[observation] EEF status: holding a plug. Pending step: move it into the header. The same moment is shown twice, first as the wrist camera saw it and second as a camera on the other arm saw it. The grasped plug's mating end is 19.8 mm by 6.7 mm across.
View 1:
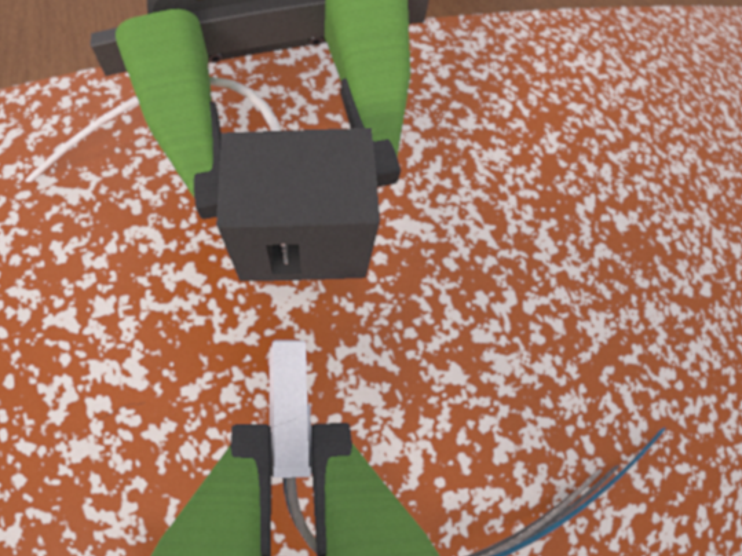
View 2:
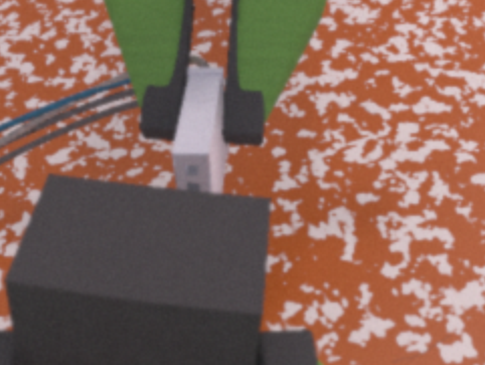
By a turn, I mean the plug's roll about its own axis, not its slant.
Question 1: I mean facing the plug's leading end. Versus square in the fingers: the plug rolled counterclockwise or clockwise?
Counterclockwise
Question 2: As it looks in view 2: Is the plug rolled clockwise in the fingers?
No
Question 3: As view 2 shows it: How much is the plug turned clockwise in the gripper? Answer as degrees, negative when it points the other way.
-4
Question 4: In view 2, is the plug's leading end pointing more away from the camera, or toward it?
Toward
